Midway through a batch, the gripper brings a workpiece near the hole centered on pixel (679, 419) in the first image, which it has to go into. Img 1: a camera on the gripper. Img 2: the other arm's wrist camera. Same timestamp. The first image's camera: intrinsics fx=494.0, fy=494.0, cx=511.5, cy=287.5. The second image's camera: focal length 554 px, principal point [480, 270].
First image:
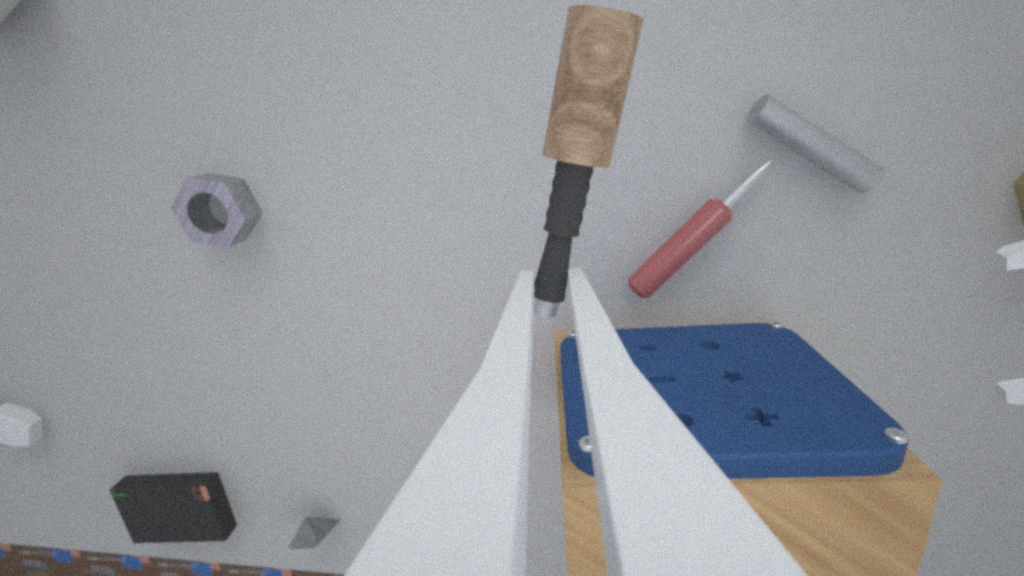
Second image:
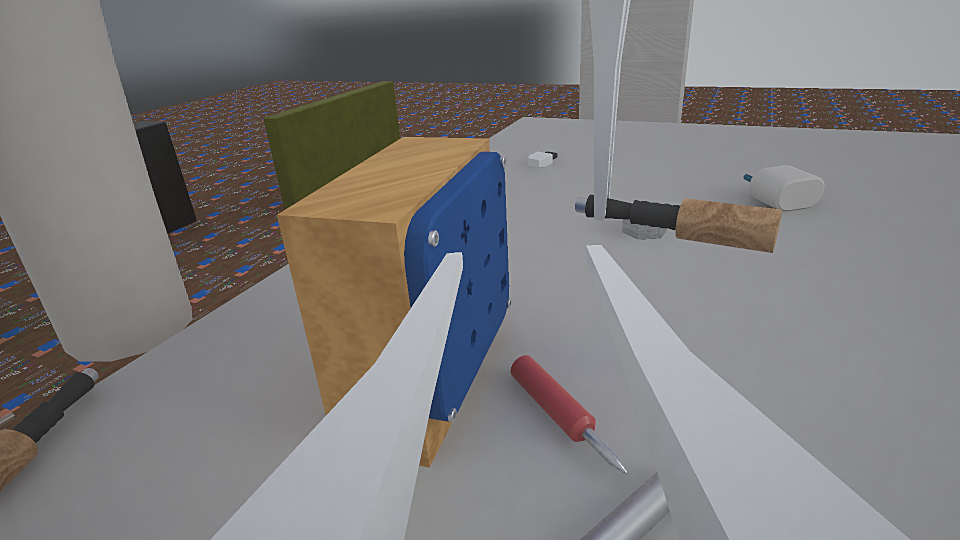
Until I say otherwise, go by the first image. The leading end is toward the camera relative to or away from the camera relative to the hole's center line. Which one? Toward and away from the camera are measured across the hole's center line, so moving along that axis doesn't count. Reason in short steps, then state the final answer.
The first image: leading end at [544, 312], hole at [679, 419]
The second image: leading end at [577, 204], hole at [483, 208]
Let g be the gap along the axis, d the offset away from the first image's camera, and s the offset to the right in the first image
s ≈ -37.3 mm
In the first image it looks 24.9 mm out along the axis: 0.83 g + 0.56 d + 0.08 s = 24.9
In the second image it looks -4.3 mm across the axis (down is positive): 0.97 d + 0.26 s = -4.3
Solving: g = 29.8 mm, d = 5.6 mm
So: Away

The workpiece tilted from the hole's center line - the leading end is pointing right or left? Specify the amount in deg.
Left, 14°
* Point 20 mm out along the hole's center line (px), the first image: [682, 355]
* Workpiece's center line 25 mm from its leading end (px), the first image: [562, 228]
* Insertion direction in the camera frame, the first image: [0.08, 0.94, 0.34]
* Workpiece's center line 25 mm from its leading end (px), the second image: [636, 212]
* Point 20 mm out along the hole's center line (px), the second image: [535, 212]
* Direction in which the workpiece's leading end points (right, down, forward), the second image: [-0.85, -0.19, 0.49]
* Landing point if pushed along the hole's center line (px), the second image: [509, 200]
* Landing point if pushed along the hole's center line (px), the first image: [550, 403]

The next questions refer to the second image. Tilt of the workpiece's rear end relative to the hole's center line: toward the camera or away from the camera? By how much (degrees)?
Toward, 13°

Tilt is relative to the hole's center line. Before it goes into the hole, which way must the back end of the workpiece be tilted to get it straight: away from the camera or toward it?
The back end must be tilted 13° away from the camera.
